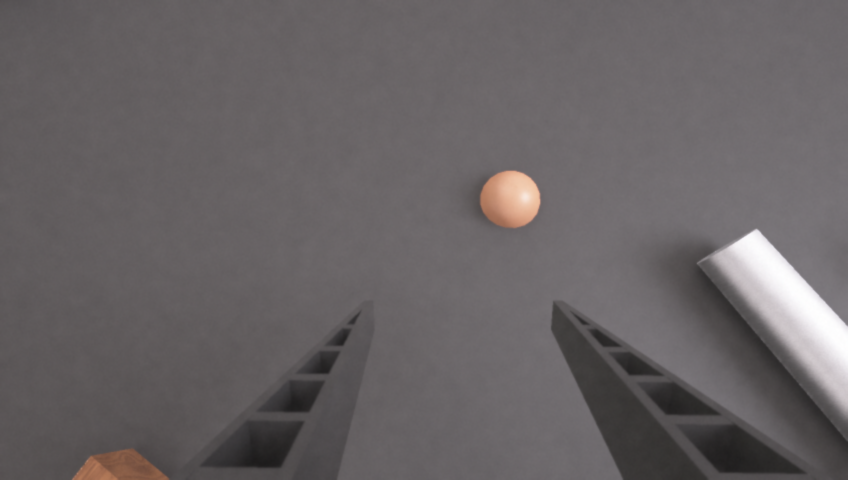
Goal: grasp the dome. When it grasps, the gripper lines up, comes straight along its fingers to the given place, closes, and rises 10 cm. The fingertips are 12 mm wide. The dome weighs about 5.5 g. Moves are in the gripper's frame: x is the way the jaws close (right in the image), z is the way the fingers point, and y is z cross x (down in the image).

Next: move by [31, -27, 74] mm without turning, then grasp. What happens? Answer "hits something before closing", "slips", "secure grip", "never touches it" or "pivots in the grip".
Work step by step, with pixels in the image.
Open fingertips: [449, 208] and [577, 207]
Their height above the table: 11 mm
Way in: clear.
The fingers overlap it by 2 mm from their tips.
They meet a corner or a slope.
That's too steep for friction to hold.
Answer: slips
